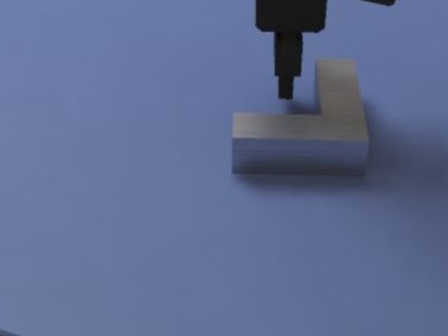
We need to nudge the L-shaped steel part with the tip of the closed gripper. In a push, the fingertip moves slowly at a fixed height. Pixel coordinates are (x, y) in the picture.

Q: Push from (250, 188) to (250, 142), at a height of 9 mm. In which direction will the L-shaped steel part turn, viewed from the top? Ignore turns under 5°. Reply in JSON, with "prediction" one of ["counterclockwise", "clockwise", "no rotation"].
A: {"prediction": "clockwise"}
